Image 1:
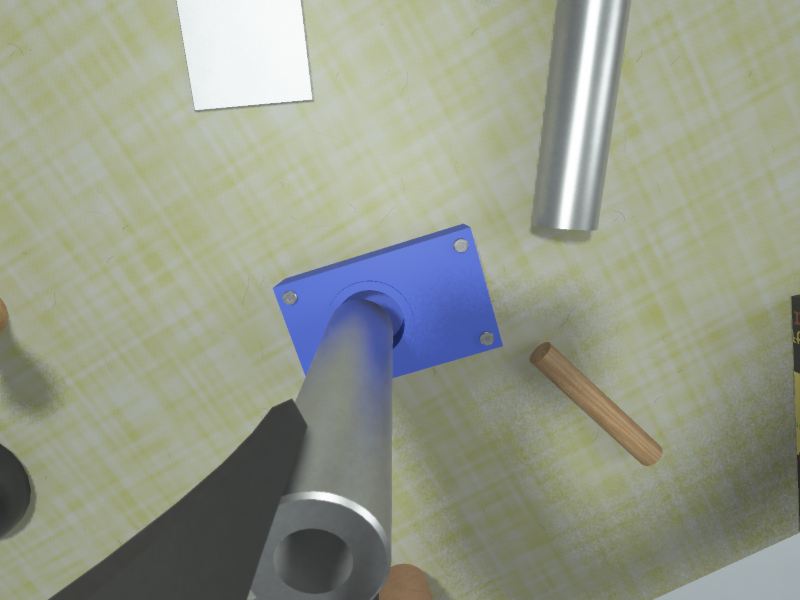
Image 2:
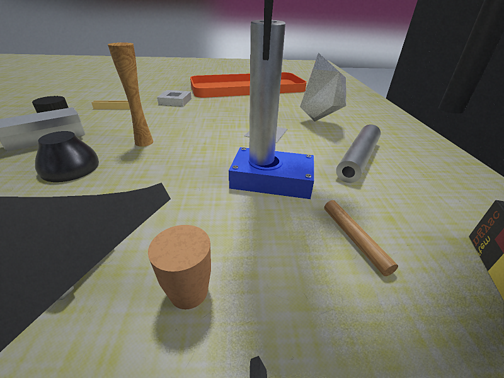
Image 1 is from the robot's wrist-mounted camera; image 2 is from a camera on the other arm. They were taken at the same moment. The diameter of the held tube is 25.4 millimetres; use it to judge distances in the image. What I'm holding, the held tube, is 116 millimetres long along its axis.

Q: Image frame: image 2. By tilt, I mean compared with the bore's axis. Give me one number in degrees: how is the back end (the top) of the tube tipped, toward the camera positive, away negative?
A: +3°
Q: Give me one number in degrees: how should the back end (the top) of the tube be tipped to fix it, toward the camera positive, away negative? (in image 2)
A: -3°
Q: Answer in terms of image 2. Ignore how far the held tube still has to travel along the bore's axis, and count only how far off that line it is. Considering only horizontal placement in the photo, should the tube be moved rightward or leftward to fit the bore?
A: It should be moved rightward.
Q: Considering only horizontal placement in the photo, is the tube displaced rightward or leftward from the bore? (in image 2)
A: It's displaced leftward.
